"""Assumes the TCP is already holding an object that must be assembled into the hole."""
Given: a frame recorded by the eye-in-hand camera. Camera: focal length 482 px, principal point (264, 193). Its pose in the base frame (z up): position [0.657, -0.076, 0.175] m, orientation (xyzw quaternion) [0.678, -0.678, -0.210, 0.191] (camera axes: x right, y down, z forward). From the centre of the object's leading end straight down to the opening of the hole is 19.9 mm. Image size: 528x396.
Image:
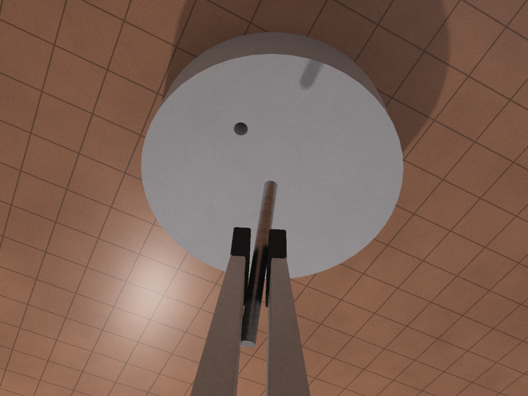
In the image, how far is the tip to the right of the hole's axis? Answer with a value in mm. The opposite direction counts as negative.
+11
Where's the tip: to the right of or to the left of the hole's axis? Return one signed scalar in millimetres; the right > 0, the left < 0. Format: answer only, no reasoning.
+11
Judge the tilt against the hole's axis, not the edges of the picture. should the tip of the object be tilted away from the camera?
yes
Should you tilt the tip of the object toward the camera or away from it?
away
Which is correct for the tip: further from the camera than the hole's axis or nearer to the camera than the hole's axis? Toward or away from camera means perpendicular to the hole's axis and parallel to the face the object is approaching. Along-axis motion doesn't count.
further
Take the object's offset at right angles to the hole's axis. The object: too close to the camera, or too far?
Too far
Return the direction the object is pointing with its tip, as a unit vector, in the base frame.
[0.29, -0.10, -0.95]
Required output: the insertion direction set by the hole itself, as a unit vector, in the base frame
[0.00, 0.00, -1.00]
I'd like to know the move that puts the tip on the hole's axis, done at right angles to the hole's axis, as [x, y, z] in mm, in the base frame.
[10.0, 10.5, 0.0]
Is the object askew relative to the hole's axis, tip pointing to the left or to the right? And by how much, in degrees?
4° right
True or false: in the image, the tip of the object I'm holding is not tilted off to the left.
True
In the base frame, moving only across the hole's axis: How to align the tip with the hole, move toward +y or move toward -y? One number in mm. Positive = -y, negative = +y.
-10
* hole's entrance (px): (240, 128)
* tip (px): (270, 185)
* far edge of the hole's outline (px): (240, 135)
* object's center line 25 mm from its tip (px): (261, 251)
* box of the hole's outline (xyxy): [233, 122, 247, 135]
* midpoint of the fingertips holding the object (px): (259, 247)
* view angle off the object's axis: 49°
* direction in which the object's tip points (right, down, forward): [0.12, -0.76, 0.64]
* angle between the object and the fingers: 18°
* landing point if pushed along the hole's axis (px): (271, 155)
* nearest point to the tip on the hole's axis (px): (236, 157)
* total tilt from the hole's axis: 18°
